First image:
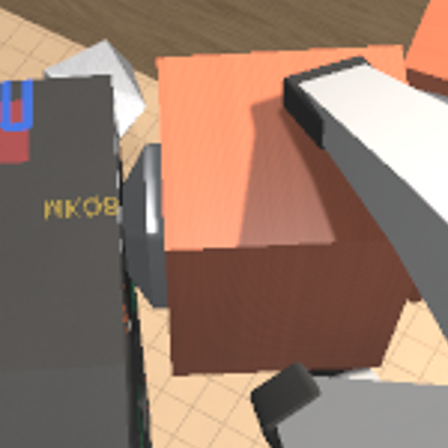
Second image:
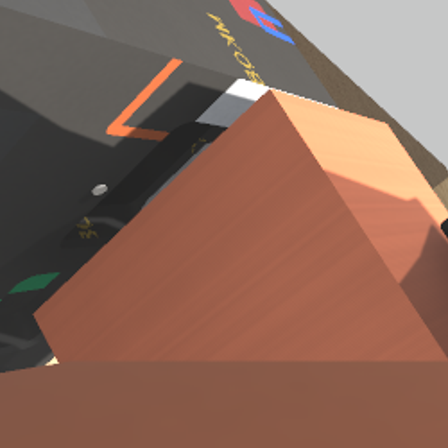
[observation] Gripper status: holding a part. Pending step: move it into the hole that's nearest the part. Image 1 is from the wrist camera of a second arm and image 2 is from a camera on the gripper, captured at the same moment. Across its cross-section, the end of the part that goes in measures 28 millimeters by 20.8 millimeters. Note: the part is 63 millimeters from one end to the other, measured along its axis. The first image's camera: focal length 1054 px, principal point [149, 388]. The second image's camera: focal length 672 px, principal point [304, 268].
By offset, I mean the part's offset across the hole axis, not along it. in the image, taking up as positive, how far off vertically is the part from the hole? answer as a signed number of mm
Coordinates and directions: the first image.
+5 mm

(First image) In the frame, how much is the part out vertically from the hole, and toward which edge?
5 mm, toward the top edge

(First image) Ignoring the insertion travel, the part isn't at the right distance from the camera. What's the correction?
Move it farther from the camera.

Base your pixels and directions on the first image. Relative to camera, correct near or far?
Far
